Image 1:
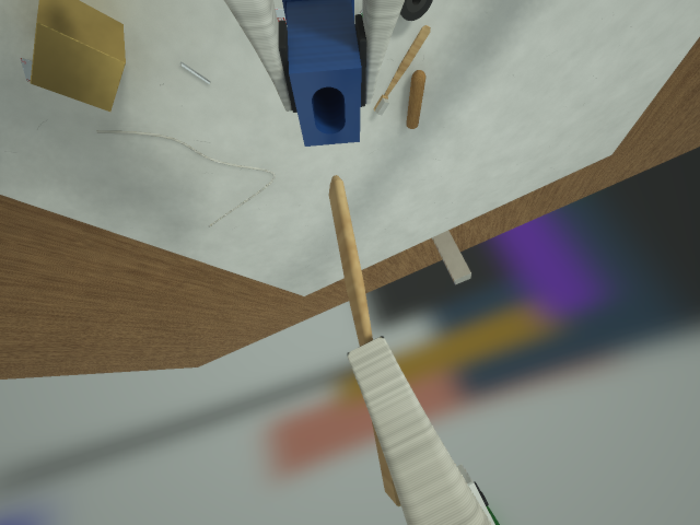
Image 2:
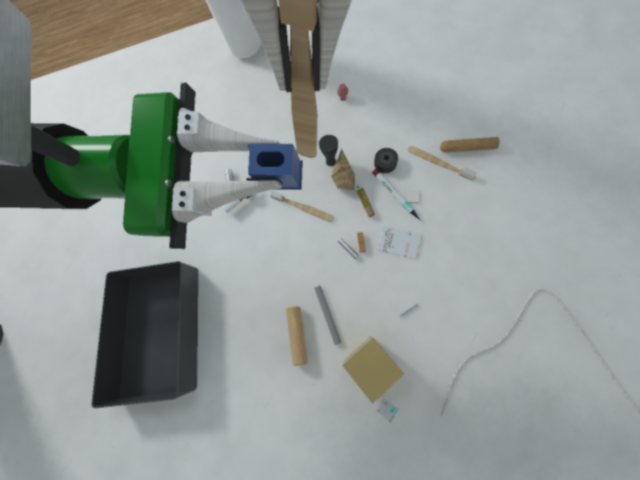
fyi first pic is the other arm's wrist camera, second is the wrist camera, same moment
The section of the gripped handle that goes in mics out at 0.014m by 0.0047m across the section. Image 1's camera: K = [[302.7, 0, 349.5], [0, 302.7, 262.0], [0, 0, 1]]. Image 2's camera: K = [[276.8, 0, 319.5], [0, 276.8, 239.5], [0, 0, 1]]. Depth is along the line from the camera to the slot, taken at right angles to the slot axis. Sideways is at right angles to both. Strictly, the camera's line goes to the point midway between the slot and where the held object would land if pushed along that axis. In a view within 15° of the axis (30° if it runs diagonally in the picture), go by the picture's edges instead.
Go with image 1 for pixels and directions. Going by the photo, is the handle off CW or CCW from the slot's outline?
It's off 14° CW.

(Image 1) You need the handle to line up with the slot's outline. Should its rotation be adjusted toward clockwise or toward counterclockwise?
It should be adjusted toward counterclockwise.

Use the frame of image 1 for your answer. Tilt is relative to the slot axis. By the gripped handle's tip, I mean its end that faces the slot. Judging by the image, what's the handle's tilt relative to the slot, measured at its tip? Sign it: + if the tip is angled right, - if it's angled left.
-5°

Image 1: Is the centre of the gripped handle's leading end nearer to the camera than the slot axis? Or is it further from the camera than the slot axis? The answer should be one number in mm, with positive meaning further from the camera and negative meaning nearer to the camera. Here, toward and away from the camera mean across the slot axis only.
27.8

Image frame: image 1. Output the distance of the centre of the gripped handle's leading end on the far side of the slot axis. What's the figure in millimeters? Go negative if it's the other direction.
27.8

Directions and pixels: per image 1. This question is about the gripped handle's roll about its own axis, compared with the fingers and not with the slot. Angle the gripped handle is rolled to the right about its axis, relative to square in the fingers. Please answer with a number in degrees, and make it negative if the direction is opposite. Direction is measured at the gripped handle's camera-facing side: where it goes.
20

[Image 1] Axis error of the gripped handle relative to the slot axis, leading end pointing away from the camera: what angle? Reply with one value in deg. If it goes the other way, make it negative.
-6

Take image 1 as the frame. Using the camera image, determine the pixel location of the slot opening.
[329, 112]

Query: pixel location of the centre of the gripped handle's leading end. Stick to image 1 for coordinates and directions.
[334, 180]

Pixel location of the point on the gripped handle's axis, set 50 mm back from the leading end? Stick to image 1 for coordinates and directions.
[355, 291]

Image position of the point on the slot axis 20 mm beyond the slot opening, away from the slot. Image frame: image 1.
[333, 156]

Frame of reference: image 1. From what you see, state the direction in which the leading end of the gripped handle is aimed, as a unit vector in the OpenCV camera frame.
[-0.19, -0.95, 0.25]

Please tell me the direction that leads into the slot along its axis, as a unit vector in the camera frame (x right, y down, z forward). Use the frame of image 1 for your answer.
[-0.10, -0.93, 0.35]

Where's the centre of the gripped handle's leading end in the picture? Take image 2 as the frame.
[306, 155]

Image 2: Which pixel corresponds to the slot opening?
[270, 159]

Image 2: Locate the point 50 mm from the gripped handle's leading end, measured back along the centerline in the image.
[304, 109]

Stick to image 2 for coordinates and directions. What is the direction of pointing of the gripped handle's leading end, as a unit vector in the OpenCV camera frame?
[-0.02, 0.15, 0.99]

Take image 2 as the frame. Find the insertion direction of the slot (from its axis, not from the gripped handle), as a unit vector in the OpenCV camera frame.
[0.08, 0.07, 0.99]

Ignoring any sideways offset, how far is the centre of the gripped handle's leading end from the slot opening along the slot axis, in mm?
9.4 mm

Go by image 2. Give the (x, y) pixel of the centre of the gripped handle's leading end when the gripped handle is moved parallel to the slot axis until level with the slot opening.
[308, 160]

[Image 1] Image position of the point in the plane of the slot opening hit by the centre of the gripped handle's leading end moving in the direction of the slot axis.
[332, 163]

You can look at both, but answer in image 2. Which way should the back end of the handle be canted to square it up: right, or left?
It should be canted left.

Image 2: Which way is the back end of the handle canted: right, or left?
It's canted right.

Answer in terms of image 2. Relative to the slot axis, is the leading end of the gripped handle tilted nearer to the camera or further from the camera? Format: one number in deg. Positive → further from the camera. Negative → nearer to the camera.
-1

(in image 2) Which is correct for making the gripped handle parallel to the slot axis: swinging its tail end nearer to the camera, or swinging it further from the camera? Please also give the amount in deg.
nearer, 1°
